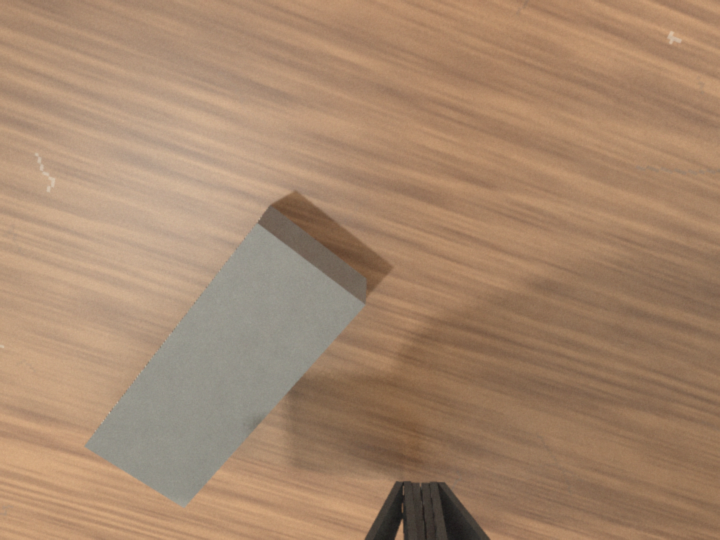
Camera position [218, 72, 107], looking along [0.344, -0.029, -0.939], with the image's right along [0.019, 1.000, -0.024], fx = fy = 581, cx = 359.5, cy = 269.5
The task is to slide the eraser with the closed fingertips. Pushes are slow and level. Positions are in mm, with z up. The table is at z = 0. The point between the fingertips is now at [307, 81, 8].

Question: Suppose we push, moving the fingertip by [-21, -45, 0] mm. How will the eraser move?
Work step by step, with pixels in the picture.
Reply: The push goes from [419, 500] to [196, 418].
In the picture, it goes mostly left.
The center of mass is at [225, 362]. Projected to the push's height, it's at [223, 366].
The push's line passes below the center of mass.
Pushing left, below the center of mass, turns it clockwise.
Answer: It slides, and turns clockwise by about 30° (seen from above).
